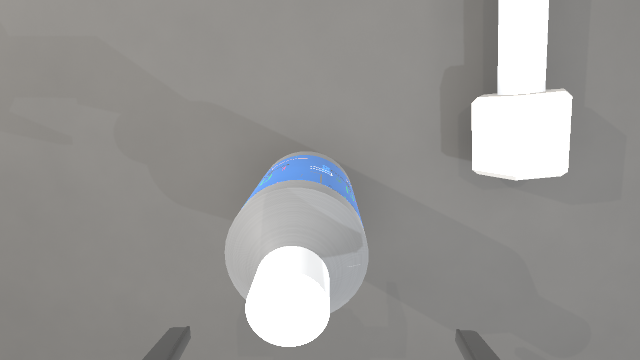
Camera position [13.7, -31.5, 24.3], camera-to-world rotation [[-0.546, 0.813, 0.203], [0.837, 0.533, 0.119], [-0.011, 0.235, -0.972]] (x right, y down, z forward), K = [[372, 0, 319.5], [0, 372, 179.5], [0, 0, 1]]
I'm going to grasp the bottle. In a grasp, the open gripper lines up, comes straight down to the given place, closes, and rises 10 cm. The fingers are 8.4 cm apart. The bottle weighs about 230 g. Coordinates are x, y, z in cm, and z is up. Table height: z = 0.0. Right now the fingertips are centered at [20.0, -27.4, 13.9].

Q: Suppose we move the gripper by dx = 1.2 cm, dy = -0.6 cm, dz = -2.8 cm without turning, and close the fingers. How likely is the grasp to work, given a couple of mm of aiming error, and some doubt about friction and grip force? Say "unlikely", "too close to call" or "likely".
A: too close to call

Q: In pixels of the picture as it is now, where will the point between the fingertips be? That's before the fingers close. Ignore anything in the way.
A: [294, 302]
